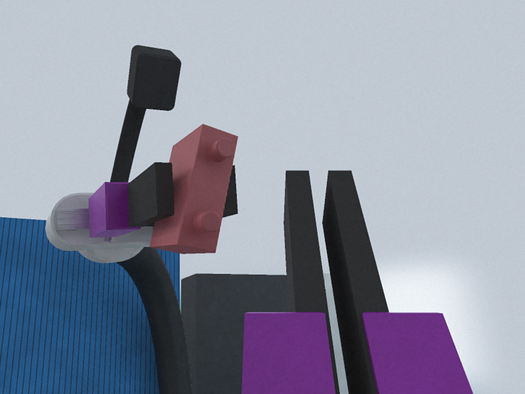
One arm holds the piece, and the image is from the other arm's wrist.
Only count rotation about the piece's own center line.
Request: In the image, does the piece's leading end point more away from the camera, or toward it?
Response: toward
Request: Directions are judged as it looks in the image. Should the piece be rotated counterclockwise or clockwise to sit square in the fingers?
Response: counterclockwise
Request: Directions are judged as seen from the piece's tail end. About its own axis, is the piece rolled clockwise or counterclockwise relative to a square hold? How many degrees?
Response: counterclockwise, 15°
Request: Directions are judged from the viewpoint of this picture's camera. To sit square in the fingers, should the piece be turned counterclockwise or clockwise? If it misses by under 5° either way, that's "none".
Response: counterclockwise
